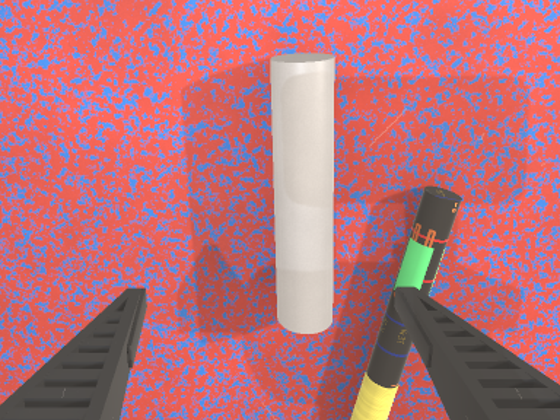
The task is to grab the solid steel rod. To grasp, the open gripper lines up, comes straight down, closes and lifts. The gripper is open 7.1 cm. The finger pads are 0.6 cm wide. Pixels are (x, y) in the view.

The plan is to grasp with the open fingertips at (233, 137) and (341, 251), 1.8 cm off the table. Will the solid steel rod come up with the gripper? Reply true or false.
false
